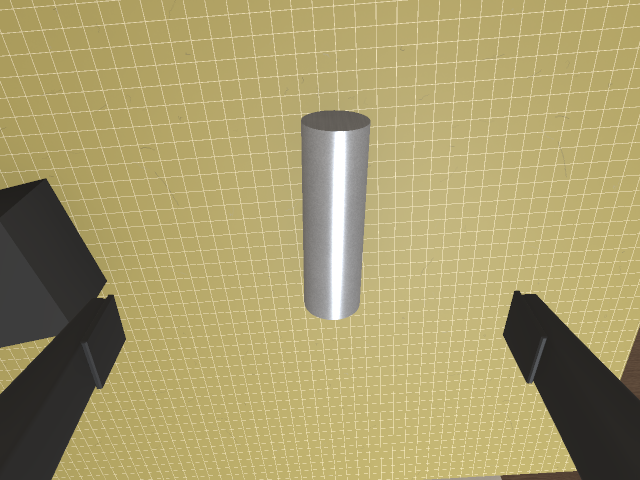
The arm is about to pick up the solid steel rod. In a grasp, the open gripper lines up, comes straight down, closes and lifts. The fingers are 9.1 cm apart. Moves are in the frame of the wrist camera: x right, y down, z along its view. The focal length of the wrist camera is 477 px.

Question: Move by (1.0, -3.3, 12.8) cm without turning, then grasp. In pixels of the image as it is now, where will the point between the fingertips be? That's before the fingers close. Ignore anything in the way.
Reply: (337, 210)

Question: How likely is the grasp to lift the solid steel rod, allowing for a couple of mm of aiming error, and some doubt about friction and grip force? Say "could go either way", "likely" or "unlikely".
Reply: could go either way
